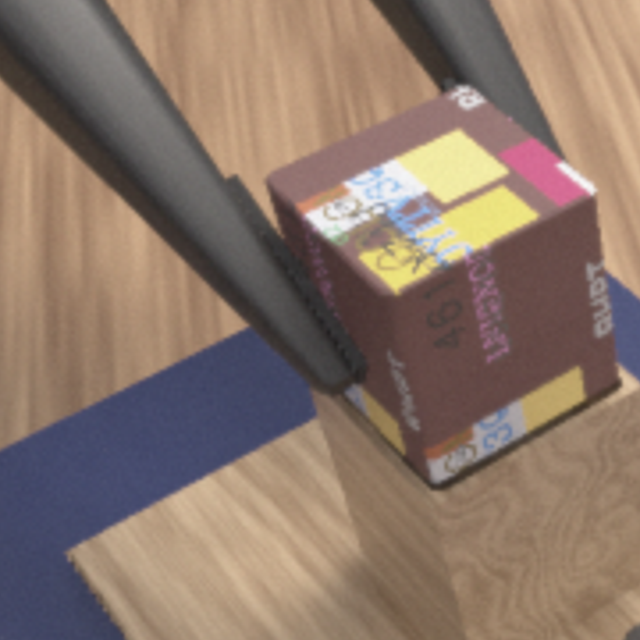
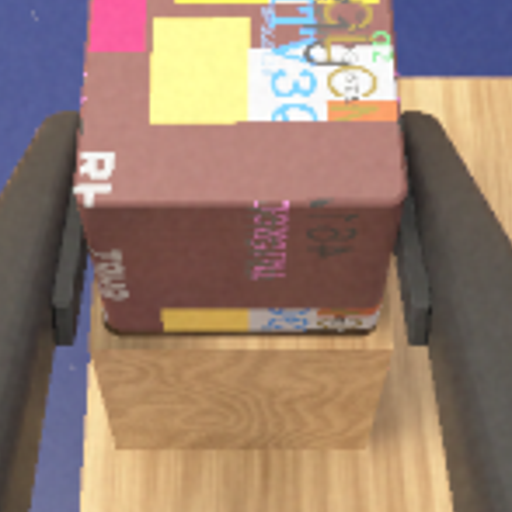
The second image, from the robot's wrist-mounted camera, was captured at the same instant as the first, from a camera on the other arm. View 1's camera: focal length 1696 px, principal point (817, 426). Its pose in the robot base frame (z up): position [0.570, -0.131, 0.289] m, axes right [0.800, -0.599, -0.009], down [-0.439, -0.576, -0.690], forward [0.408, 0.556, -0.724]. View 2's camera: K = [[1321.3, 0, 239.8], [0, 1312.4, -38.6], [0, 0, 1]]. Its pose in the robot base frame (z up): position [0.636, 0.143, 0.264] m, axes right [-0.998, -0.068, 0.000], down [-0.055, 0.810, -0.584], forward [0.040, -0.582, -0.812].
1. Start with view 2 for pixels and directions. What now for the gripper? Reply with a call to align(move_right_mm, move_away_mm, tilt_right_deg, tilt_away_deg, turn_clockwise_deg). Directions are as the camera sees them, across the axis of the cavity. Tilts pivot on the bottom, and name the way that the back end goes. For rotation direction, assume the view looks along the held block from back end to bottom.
align(-0.1, 0.0, 0, 0, 0)
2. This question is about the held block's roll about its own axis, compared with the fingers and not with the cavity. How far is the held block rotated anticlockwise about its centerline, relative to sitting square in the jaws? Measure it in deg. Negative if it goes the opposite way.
0.0
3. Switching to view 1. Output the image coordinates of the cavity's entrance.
(472, 377)
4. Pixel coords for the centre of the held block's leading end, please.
(470, 372)
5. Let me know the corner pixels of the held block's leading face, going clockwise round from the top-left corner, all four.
(321, 365), (501, 272), (620, 379), (435, 484)
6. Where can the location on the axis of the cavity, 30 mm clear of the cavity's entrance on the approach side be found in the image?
(441, 237)
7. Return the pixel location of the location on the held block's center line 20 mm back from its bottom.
(450, 280)
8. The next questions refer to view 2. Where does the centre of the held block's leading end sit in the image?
(241, 205)
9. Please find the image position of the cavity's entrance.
(240, 209)
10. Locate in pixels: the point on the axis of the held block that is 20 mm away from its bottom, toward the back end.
(241, 138)
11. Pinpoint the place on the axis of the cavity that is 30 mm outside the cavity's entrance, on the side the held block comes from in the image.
(240, 104)
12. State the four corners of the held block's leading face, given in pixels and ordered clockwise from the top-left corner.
(122, 96), (361, 95), (375, 326), (108, 327)
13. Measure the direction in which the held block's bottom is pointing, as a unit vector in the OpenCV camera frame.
[0.00, 0.58, 0.81]
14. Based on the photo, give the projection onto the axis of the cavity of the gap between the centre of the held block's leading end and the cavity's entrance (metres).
0.0014
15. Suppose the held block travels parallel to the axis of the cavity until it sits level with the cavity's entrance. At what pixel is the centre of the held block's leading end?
(241, 209)
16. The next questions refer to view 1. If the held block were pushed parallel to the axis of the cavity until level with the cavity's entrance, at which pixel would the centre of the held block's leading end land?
(471, 378)
